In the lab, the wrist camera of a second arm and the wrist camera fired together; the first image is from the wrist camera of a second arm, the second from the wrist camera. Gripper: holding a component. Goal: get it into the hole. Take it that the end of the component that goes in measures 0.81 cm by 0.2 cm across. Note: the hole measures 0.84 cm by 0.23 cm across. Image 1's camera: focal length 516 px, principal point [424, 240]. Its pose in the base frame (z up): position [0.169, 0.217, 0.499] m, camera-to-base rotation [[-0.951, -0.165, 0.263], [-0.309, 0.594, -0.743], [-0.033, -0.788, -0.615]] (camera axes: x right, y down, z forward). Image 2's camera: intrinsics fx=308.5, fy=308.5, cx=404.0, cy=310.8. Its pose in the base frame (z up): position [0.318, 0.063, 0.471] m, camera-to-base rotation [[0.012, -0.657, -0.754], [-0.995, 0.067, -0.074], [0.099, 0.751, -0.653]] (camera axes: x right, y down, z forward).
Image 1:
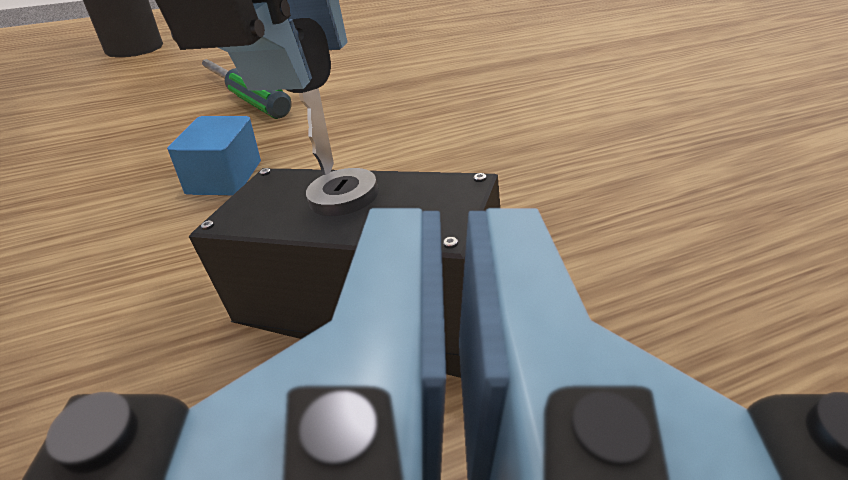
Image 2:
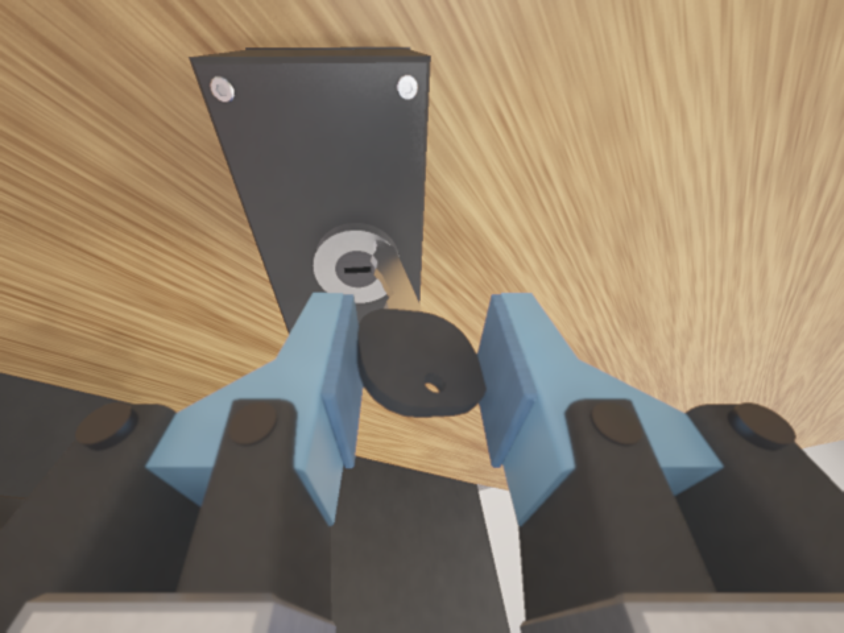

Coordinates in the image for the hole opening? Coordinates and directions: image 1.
[340, 185]
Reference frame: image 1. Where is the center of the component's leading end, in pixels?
[326, 173]
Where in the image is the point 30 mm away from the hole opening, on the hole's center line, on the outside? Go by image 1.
[319, 110]
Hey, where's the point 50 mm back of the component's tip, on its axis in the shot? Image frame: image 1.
[297, 38]
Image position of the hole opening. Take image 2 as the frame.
[357, 270]
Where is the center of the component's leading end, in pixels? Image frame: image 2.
[378, 242]
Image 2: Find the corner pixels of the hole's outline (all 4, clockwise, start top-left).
[343, 267], [371, 266], [371, 272], [344, 273]
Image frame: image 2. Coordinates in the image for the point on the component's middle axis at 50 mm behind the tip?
[429, 380]
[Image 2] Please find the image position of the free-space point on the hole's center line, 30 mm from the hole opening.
[356, 340]
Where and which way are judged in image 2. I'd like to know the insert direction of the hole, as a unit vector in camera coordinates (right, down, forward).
[-0.10, -0.66, 0.74]
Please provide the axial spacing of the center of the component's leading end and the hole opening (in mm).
1 mm
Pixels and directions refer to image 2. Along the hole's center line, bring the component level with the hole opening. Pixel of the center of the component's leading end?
[378, 241]
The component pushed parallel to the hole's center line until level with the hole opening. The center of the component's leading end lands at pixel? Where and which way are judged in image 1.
[326, 175]
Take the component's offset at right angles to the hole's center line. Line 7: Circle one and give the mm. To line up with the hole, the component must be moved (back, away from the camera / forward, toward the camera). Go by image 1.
Forward, toward the camera, 11 mm
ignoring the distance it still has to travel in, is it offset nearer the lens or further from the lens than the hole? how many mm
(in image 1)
further from the lens, 11 mm
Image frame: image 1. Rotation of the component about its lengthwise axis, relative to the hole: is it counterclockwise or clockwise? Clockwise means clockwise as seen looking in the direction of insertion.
clockwise
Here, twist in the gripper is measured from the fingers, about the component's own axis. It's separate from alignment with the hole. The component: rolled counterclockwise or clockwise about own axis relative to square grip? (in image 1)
clockwise
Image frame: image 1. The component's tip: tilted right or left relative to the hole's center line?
left
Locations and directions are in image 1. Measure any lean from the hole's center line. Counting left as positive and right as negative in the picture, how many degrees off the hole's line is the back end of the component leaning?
-4°
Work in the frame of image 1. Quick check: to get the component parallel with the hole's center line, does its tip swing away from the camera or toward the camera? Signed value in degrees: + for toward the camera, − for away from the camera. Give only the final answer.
-7
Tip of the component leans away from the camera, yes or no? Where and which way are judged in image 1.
No
